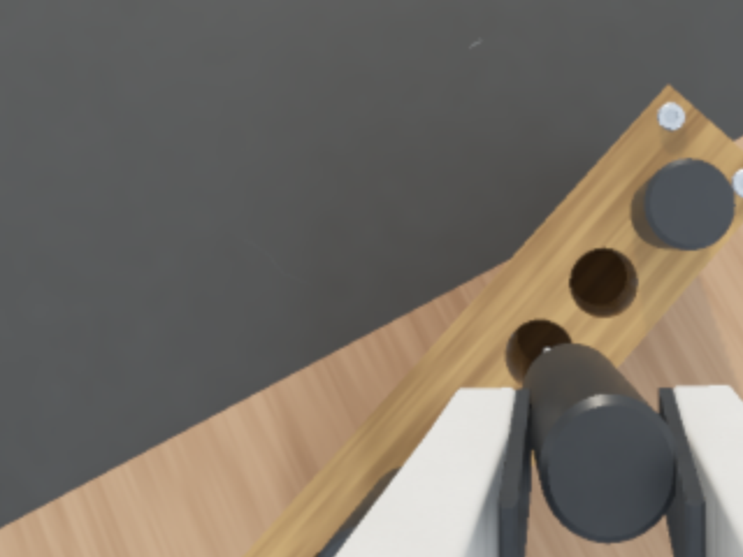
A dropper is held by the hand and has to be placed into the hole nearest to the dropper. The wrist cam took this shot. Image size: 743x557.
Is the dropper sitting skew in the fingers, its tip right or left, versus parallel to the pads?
Left
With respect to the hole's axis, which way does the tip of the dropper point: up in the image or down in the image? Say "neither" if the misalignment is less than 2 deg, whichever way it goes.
neither
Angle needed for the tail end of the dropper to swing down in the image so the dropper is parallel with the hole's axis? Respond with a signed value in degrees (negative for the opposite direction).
-2
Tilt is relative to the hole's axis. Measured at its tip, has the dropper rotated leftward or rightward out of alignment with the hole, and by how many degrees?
Leftward, 5°
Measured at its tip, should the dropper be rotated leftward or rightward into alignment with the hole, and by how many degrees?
Rightward, 5°
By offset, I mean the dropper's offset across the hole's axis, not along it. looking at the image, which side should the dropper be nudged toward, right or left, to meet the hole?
left
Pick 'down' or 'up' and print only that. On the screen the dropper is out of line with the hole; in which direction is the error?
up
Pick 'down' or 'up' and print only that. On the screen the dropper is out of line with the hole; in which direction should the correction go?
down
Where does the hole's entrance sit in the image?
(539, 355)
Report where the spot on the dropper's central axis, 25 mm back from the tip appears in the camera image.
(557, 369)
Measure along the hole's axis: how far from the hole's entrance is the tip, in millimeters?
Can't tell exactly when looking along the axis: probably 4 to 31 mm. A side view would settle it.
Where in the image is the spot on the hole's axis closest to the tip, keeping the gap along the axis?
(538, 360)
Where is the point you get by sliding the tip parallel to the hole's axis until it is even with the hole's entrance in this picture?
(550, 347)
